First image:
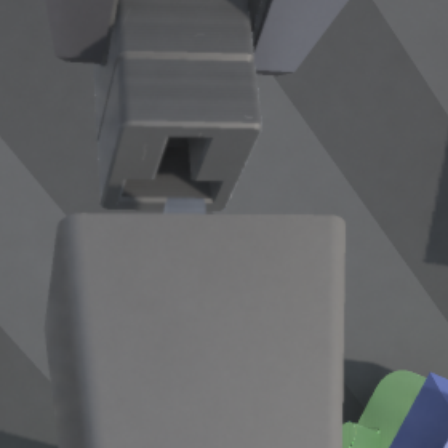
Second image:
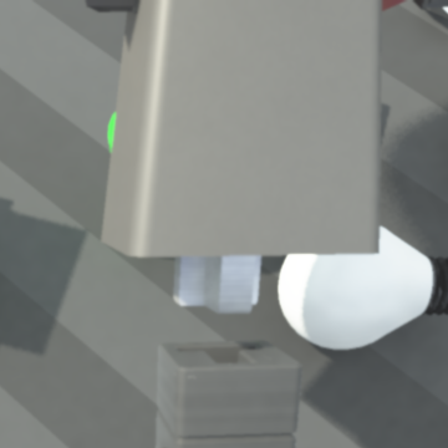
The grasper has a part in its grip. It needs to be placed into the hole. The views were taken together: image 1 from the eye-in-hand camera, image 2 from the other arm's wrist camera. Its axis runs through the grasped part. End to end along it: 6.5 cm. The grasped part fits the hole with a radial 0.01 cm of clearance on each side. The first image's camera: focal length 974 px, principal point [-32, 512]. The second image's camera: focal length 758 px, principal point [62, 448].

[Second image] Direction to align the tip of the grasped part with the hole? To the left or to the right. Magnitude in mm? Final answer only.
right, 0.8 mm
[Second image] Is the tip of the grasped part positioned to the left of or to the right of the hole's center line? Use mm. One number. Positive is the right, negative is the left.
-0.8
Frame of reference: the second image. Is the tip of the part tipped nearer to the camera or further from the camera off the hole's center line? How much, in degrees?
0°
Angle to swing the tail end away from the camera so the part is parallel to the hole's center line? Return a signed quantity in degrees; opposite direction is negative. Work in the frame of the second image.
0
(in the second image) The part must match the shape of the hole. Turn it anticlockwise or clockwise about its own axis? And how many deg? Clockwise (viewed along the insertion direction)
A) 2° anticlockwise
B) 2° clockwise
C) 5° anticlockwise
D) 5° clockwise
B
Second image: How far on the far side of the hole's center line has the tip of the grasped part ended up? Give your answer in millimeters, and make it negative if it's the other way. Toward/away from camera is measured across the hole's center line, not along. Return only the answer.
+2.4
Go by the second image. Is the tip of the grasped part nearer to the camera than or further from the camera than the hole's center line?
further
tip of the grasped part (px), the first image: [176, 225]
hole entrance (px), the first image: [177, 171]
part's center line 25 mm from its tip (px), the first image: [187, 410]
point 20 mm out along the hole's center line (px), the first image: [188, 315]
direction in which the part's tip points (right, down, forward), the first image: [0.02, -0.95, 0.31]
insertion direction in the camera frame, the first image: [0.00, -0.95, 0.31]
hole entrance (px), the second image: [225, 353]
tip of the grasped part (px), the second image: [222, 307]
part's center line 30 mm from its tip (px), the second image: [238, 69]
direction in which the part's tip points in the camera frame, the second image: [0.00, 0.94, 0.33]
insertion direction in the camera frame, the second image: [0.02, 0.94, 0.33]
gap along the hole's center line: 5.9 mm
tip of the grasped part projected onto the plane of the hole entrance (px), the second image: [220, 349]
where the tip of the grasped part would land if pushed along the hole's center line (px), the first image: [173, 184]
